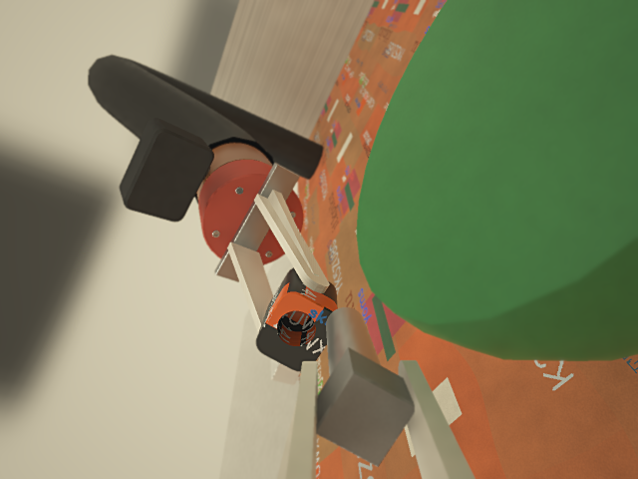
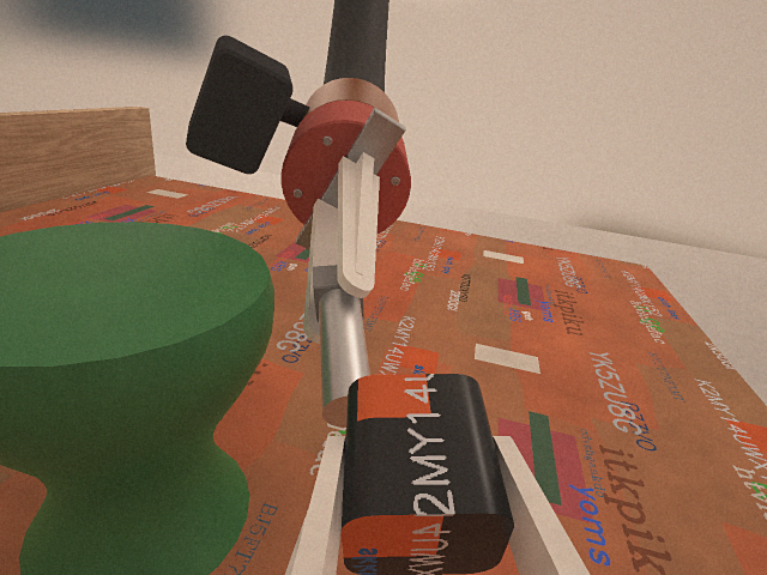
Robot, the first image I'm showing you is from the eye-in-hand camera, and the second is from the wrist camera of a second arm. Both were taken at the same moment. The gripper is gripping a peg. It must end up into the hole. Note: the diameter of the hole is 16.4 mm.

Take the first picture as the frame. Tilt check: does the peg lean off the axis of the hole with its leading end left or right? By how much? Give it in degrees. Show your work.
Leading end at (345, 326)
50 mm back along its center line: (360, 396)
If it were straight, that would be at (355, 416)
The difference has a component of 4.1 px right
At about 3.88 px/mm, that's 4.1 / 3.88 = 1.1 mm
Its tail end leans asin(1.1 / 50) = 1° that way, so its leading end points left
Final answer: left, 1°
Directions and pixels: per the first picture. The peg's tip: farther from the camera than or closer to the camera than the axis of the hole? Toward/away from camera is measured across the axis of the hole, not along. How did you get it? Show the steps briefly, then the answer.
The first picture: leading end at (345, 326), hole at (296, 328)
The second picture: leading end at (349, 412), hole at (405, 405)
Let g be the gap along the axis, d the offset away from the first picture's camera, and s the offset to the right in the first picture
s ≈ 19.8 mm
In the first picture it looks -3.8 mm out along the axis: 0.47 g + 0.88 d - 0.12 s = -3.8
In the second picture it looks -0.8 mm out along the axis: 0.79 g - 0.34 d - 0.5 s = -0.8
Solving: g = 8.8 mm, d = -6.3 mm
Final answer: closer
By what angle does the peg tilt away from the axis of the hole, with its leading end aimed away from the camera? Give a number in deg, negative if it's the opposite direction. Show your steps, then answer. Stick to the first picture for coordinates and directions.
Leading end at (345, 326)
50 mm back along its center line: (360, 396)
If it were straight, that would be at (355, 416)
The difference has a component of 19.3 px closer to the camera
At about 3.34 px/mm, that's 19.3 / 3.34 = 5.8 mm
Its tail end leans asin(5.8 / 50) = 7° that way, so its leading end points farther from the camera
Final answer: 7
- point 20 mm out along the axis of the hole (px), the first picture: (292, 354)
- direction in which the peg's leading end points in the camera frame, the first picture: [-0.01, -0.13, 0.99]
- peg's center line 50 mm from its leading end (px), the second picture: (338, 299)
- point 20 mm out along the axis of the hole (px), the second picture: (401, 348)
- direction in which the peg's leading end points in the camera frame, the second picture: [0.13, 0.64, -0.76]
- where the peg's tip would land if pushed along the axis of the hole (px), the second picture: (347, 438)
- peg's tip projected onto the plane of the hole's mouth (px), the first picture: (344, 316)
